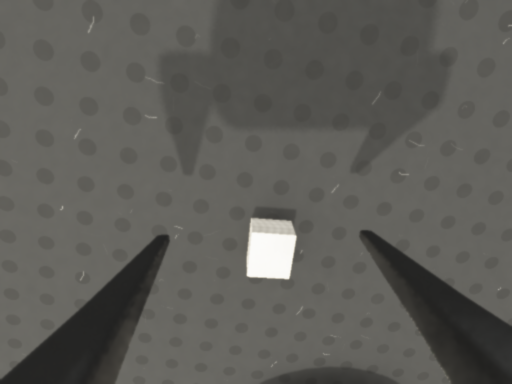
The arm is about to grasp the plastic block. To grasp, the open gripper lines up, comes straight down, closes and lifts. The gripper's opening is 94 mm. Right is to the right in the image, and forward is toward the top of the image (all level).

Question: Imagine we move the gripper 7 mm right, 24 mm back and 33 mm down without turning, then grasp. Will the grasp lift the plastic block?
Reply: Yes.

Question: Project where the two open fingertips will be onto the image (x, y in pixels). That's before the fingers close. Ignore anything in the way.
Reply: [197, 244] and [347, 240]

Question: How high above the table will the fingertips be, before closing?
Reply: 11 mm

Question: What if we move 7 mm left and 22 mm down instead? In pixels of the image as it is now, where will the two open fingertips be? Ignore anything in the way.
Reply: [166, 218] and [333, 215]

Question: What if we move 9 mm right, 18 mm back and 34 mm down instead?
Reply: [199, 234] and [349, 231]

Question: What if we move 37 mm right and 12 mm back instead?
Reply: [245, 257] and [426, 252]

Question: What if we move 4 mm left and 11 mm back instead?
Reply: [164, 257] and [350, 253]

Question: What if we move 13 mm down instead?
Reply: [175, 225] and [350, 222]

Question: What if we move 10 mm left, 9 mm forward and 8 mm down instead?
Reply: [150, 215] and [335, 211]

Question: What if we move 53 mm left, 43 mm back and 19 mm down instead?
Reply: [94, 287] and [253, 282]

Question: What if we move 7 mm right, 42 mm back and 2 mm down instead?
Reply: [190, 303] and [360, 298]
